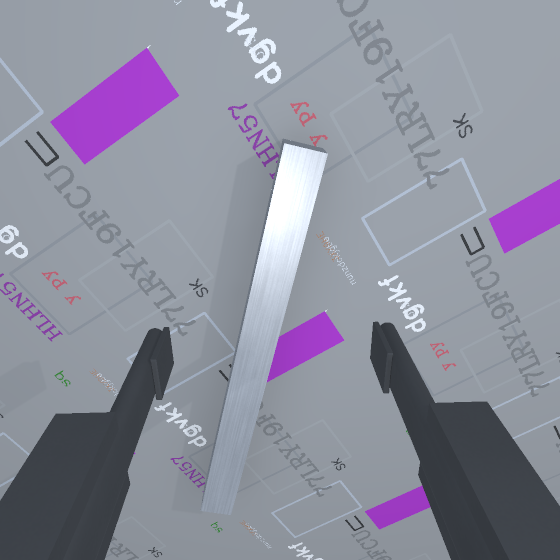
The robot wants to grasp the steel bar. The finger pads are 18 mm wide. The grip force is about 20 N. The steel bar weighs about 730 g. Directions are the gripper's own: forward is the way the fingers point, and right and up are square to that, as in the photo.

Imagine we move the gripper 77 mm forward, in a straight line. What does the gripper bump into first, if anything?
The table
